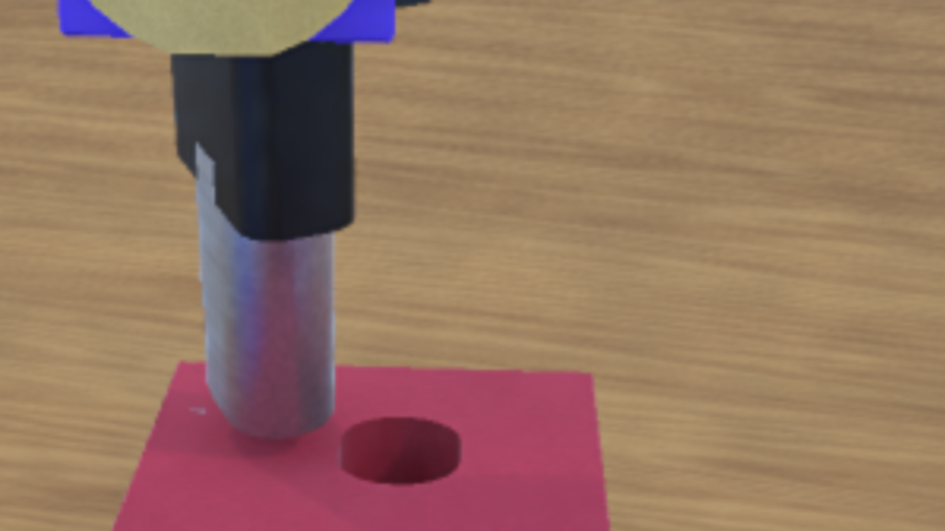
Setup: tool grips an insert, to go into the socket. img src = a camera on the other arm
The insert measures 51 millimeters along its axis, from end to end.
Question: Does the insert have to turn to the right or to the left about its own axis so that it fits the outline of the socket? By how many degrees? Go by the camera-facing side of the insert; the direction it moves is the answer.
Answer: 25 deg left

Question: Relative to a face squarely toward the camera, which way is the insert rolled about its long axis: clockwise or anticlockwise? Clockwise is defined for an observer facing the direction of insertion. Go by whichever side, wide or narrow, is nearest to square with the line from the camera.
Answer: anticlockwise

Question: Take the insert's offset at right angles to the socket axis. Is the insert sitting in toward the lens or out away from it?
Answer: out

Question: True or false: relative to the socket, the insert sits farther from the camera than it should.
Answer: True

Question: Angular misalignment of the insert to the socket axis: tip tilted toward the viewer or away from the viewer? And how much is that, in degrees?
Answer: 9 deg away

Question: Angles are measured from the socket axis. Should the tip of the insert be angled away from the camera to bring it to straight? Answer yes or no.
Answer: no

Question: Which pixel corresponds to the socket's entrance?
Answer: (399,449)

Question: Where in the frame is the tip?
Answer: (271,399)

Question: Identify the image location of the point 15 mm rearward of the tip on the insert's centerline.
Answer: (264,212)

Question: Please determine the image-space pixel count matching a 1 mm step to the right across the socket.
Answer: 13.7

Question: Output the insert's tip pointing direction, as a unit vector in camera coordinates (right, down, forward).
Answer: [0.00, 0.80, 0.60]

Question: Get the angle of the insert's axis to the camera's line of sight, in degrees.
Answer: 59

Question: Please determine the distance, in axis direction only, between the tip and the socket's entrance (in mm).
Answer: 2.6

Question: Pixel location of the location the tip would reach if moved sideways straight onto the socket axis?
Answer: (400,416)

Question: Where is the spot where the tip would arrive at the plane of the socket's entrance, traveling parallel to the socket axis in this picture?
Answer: (272,433)

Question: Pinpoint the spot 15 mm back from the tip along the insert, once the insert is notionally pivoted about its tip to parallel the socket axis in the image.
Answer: (267,200)

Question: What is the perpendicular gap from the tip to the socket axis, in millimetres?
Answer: 9.9
